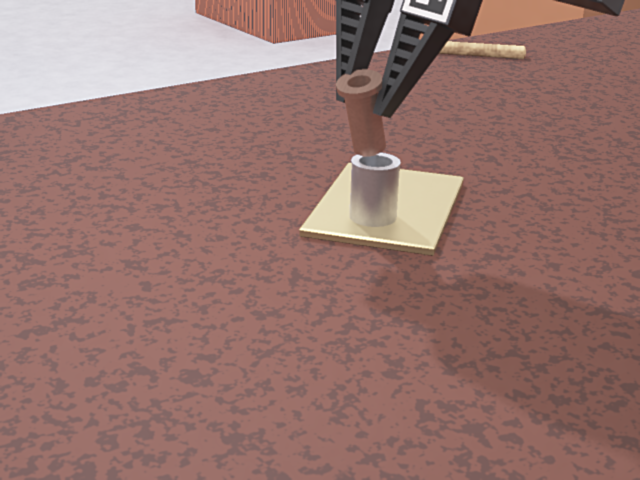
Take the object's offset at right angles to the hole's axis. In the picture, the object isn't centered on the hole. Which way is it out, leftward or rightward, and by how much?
Leftward, 2.2 mm

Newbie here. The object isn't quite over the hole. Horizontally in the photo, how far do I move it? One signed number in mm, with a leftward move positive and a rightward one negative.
-2.2 mm

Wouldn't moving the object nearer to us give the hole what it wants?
Yes

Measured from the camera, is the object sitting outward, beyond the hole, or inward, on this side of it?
Outward

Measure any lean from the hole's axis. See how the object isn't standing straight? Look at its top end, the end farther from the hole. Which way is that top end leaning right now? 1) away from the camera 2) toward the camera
2

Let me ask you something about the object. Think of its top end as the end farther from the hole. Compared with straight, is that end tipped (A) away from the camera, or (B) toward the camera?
B

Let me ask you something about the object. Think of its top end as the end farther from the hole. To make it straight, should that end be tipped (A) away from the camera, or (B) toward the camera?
A

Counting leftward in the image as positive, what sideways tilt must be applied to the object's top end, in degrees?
-10°
